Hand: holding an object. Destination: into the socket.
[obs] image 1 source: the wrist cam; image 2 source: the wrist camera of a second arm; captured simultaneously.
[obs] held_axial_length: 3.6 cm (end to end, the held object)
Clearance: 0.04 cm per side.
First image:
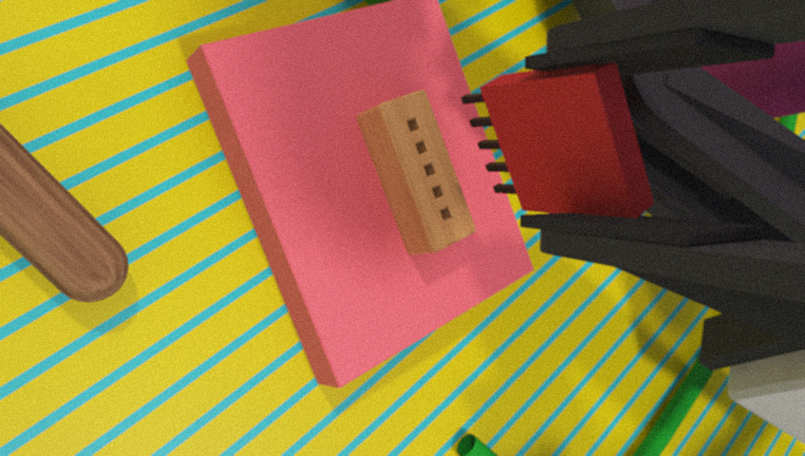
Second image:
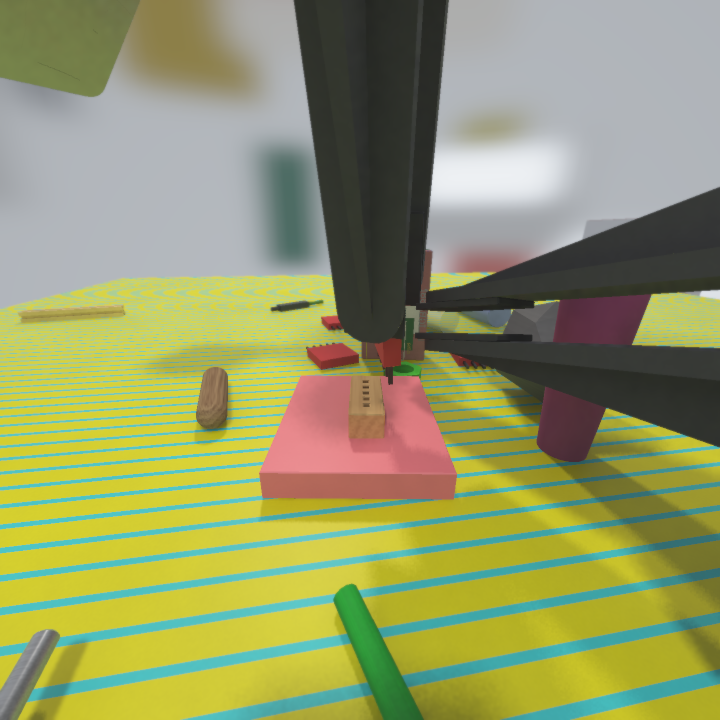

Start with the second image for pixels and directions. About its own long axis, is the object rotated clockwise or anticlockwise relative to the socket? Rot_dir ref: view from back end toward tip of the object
Anticlockwise

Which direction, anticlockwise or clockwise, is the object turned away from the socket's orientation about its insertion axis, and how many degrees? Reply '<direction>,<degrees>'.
anticlockwise,8

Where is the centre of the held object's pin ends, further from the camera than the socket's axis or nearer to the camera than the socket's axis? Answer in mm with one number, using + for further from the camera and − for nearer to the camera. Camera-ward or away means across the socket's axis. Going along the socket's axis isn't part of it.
+2

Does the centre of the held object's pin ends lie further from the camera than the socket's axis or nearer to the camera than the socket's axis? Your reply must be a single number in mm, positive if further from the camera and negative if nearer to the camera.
+2

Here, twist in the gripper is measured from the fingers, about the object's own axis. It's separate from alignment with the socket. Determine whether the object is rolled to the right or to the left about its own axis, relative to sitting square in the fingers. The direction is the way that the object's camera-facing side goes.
Right

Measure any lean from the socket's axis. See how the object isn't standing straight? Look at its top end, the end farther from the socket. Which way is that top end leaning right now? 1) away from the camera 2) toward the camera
2

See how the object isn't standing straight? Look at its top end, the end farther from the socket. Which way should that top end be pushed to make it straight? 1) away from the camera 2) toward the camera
1

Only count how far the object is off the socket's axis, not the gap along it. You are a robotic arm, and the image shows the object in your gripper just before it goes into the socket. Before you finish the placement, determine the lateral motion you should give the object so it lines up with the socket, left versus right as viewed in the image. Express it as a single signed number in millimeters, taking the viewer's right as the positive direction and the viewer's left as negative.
-7 mm

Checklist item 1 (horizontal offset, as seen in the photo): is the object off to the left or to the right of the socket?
Right

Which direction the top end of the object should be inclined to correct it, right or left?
It should be inclined to the right.
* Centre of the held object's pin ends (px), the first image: x=480, y=144
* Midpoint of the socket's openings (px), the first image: x=430, y=169
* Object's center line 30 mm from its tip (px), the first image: x=595, y=142
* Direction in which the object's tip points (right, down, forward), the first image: [-0.57, -0.08, 0.82]
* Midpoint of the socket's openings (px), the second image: x=366, y=392
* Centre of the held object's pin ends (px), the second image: x=384, y=368
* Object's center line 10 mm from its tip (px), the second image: x=384, y=346
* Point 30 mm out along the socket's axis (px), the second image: x=367, y=318
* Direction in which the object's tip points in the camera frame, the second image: [0.05, 0.85, 0.52]
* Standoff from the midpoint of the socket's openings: 10 mm
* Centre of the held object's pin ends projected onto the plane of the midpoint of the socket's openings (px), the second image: x=383, y=391
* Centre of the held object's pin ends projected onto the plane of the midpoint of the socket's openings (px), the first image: x=451, y=153

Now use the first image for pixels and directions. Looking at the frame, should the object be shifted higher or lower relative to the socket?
Lower

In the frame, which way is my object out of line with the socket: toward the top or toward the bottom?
top
